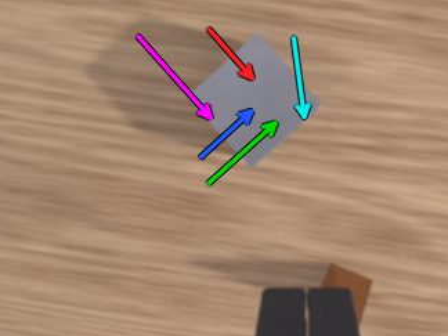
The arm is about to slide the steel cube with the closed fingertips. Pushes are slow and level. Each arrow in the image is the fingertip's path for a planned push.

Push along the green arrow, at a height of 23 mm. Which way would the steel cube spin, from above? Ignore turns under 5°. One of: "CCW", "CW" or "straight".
CCW
